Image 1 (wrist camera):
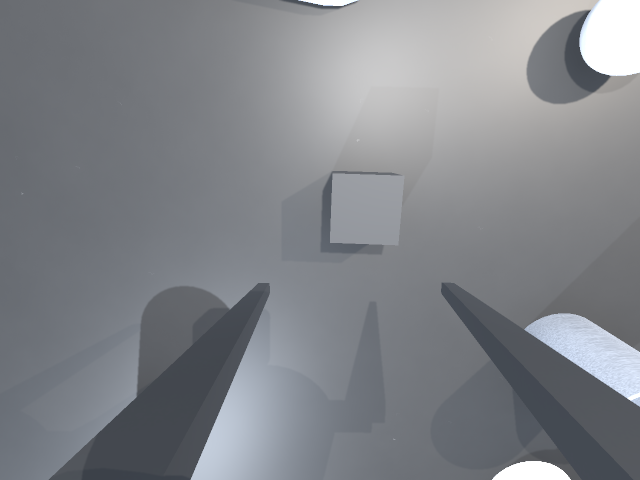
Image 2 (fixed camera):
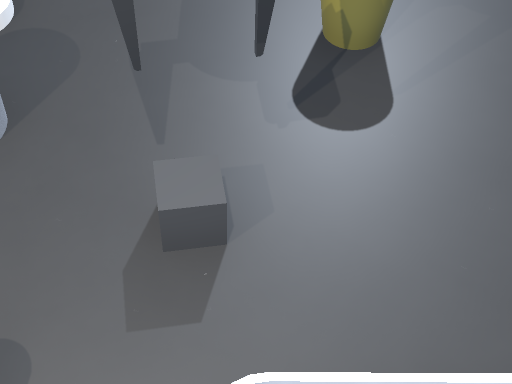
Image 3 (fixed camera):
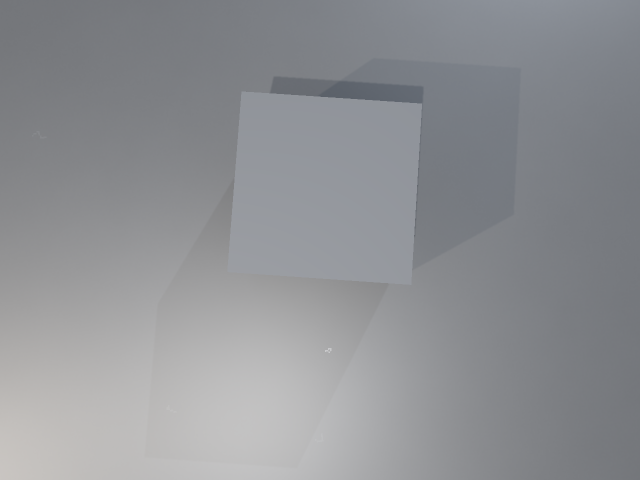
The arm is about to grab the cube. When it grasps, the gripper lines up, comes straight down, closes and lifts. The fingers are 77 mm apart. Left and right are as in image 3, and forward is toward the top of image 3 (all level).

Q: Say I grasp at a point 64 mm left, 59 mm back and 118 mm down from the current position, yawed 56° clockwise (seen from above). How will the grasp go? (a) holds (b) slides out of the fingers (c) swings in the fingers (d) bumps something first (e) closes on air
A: e
